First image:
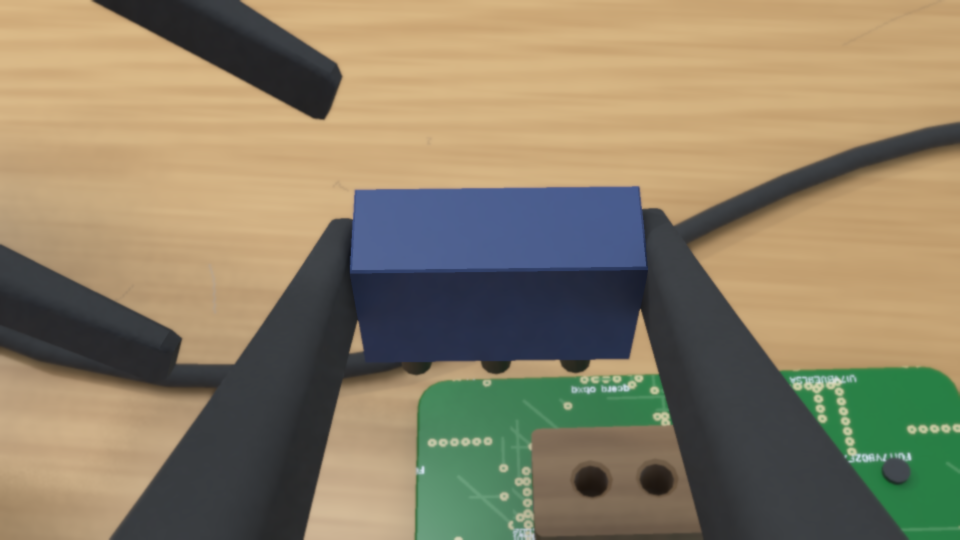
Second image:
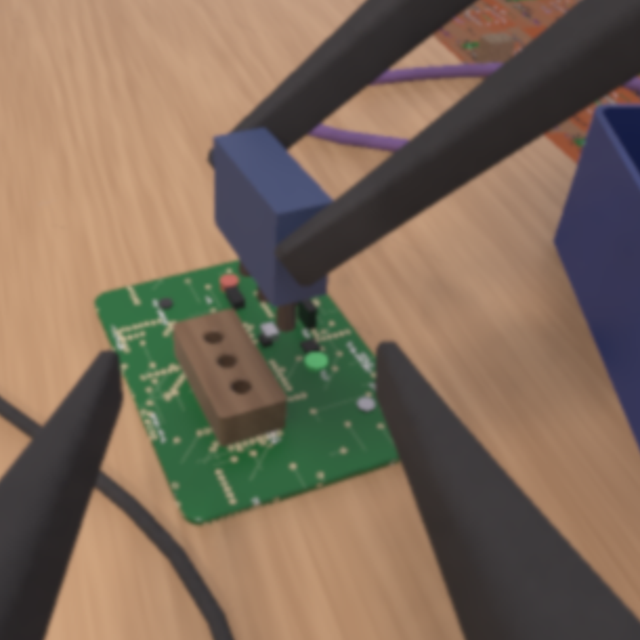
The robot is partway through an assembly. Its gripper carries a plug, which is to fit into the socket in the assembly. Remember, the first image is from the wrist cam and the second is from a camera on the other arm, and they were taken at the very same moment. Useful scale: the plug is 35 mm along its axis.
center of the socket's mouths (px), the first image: [657, 478]
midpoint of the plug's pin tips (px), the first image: [495, 360]
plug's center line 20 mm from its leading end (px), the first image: [497, 290]
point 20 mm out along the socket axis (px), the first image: [667, 427]
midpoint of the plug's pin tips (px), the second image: [266, 297]
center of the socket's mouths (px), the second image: [226, 359]
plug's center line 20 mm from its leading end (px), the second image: [268, 226]
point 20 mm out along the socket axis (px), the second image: [225, 309]
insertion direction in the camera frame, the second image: [0.01, 0.71, 0.71]
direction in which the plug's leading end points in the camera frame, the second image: [0.00, 0.74, 0.68]
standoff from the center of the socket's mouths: 45 mm
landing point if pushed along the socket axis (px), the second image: [263, 422]
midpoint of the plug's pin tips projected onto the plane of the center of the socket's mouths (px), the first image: [502, 484]
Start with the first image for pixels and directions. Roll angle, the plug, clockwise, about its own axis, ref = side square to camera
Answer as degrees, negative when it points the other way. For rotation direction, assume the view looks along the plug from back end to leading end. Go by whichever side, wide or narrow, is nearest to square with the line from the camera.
-2
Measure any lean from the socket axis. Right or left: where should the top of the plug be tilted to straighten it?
left
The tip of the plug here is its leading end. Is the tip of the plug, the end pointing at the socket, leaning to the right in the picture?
No
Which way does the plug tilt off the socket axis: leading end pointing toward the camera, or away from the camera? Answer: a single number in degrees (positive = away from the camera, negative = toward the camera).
+1
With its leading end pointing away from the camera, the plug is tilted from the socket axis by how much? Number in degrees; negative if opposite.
+1
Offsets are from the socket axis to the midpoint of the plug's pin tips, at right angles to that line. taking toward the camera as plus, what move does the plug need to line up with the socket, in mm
-4 mm
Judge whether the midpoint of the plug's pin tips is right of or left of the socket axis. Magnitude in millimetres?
left, 28 mm
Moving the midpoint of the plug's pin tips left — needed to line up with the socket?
no
